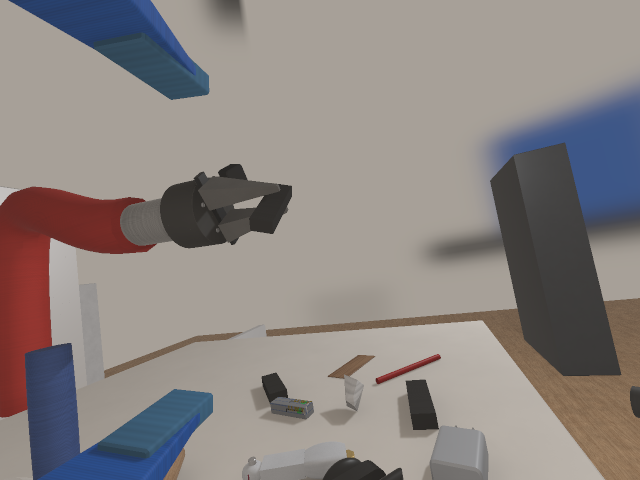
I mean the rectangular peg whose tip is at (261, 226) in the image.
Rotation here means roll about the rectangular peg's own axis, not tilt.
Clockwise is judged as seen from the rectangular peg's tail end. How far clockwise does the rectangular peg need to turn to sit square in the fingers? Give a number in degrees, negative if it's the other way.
20
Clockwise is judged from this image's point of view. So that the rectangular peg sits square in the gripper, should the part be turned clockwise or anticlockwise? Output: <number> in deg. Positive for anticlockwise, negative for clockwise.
20
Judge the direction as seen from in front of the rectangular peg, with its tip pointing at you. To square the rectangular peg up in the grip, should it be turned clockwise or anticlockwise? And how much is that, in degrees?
20 degrees anticlockwise
